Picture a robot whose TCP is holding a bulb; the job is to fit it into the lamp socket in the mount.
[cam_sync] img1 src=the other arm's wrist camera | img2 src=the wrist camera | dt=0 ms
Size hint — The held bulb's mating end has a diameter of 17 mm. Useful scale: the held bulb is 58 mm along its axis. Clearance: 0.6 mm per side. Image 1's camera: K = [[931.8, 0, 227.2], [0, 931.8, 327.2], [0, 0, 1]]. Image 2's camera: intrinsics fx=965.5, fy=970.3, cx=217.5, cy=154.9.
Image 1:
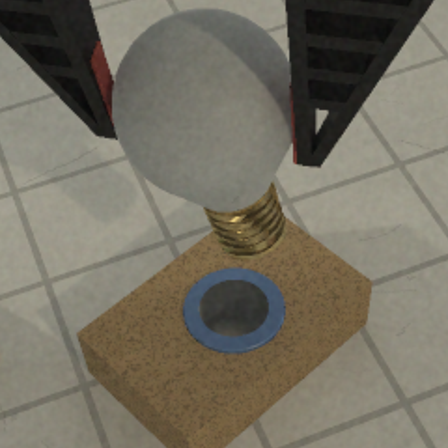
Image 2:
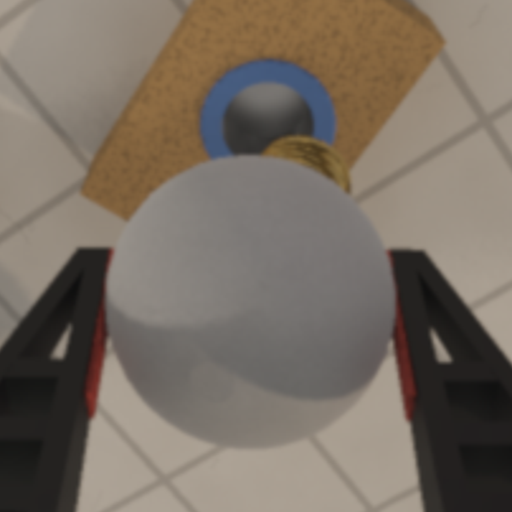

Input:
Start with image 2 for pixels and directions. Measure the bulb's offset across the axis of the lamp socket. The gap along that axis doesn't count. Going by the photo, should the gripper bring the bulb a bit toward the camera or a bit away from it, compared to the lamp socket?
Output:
A bit away from the camera, 1 mm.
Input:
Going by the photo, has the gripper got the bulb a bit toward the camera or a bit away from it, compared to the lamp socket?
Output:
A bit toward the camera, 1 mm.
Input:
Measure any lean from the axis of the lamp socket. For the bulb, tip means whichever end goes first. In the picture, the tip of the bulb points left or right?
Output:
right
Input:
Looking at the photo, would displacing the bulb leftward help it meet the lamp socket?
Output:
Yes
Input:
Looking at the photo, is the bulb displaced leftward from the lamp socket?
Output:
No
